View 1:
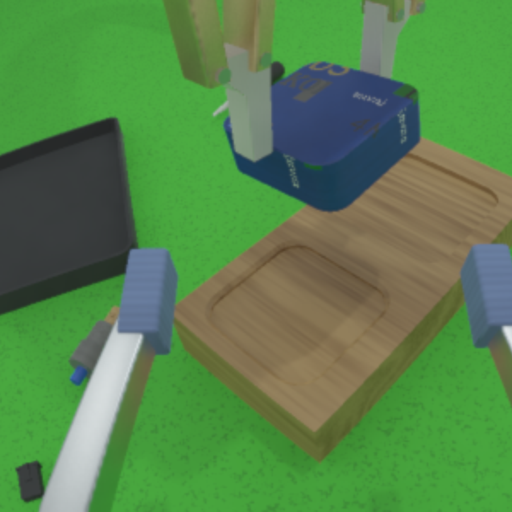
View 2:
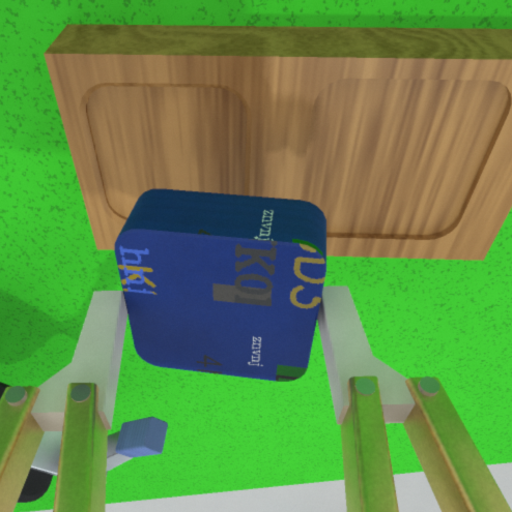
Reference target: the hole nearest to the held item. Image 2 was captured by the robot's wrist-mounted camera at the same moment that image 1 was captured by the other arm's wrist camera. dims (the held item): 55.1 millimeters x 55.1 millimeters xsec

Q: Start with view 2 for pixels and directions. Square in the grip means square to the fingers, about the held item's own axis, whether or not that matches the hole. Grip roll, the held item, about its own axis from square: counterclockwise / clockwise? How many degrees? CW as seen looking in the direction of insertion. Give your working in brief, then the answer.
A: Across its leading end, its midline runs from (146, 261) to (315, 278)
Square in the fingers, that would run from (146, 262) to (315, 277)
So it's rolled about 0°
Final answer: 0 degrees

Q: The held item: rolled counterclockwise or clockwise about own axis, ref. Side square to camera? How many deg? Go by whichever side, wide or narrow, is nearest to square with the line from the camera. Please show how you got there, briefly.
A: Across its leading end, its midline runs from (146, 261) to (315, 278)
Square to the camera, that would run from (145, 250) to (312, 289)
So it's rolled about 10° counterclockwise
Final answer: 10 degrees counterclockwise

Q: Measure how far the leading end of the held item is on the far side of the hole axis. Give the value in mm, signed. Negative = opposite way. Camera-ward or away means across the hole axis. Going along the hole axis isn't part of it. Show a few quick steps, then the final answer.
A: View 2: leading end at (229, 270), hole at (170, 165)
View 1: leading end at (328, 150), hole at (296, 304)
Let g be the gap along the axis, d the offset away from view 2's camera, and s the offset to the right in view 2
s ≈ 26.4 mm
In view 2 it looks 25.8 mm out along the axis: 0.53 g + 0.84 d - 0.1 s = 25.8
In view 1 it looks 55.9 mm out along the axis: 0.64 g - 0.66 d + 0.39 s = 55.9
Solving: g = 64.3 mm, d = -6.7 mm
Final answer: -6.7

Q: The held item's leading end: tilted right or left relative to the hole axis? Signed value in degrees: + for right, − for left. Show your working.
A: Leading end at (229, 270)
20 mm back along its center line: (218, 314)
If it were straight, that would be at (226, 317)
The difference has a component of 7.7 px left
At about 3.47 px/mm, that's 7.7 / 3.47 = 2.2 mm
Its back end leans asin(2.2 / 20) = 6° that way, so its leading end points right
Final answer: +6

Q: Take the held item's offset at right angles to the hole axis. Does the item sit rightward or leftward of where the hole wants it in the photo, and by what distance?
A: Rightward, 26.4 mm
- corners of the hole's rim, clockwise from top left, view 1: (199, 311), (294, 235), (396, 296), (300, 391)
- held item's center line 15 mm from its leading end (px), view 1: (321, 117)
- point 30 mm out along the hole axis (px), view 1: (290, 255)
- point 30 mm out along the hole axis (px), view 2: (159, 208)
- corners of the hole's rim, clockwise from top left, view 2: (78, 87), (247, 90), (243, 226), (110, 223)
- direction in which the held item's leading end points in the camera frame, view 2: [0.15, -0.70, 0.70]
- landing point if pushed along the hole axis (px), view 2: (236, 162)
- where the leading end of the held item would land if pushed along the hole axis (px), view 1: (334, 266)
